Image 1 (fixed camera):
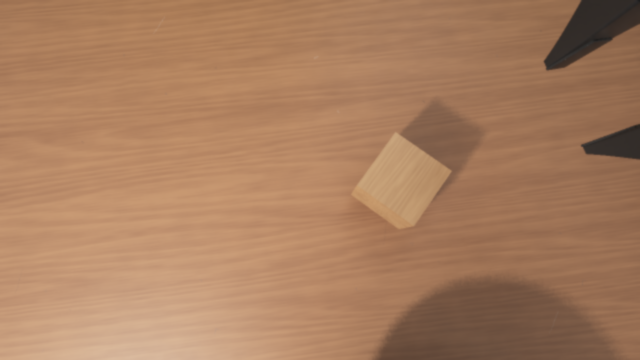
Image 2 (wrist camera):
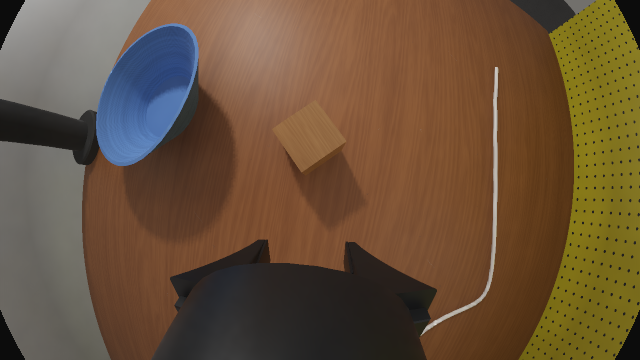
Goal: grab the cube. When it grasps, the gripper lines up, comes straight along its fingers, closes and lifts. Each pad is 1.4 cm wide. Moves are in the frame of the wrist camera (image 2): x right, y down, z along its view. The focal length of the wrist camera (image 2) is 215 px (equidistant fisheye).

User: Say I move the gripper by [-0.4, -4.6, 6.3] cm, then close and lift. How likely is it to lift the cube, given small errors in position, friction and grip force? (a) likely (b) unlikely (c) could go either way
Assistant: b

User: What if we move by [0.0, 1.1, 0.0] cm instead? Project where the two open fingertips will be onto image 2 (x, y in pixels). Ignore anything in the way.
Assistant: [270, 270] and [343, 272]

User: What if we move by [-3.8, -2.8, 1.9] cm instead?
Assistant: [217, 191] and [275, 193]

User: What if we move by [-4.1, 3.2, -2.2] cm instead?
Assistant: [189, 311] and [258, 326]

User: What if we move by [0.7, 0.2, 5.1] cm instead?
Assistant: [294, 231] and [346, 231]
